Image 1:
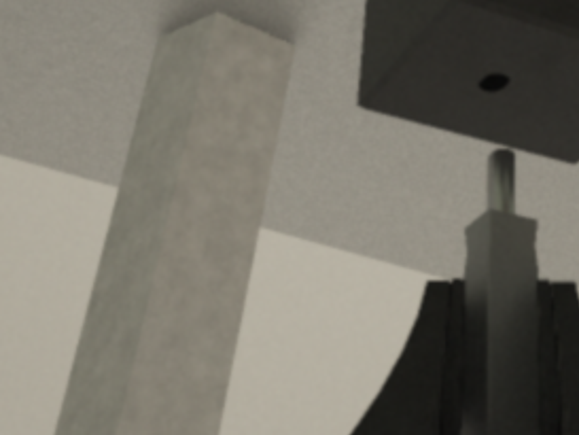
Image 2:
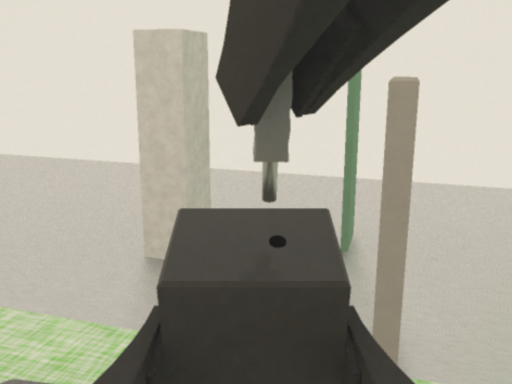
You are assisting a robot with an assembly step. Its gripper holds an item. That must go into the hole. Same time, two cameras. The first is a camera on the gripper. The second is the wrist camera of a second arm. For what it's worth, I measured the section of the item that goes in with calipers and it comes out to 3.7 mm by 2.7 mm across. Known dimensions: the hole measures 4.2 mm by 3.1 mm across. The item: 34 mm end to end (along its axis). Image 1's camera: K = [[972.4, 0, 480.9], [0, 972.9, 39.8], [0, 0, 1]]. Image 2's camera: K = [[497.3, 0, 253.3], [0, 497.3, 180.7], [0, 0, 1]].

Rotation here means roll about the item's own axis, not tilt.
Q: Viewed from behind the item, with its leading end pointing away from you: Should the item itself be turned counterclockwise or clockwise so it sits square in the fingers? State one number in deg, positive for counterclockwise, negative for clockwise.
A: 28
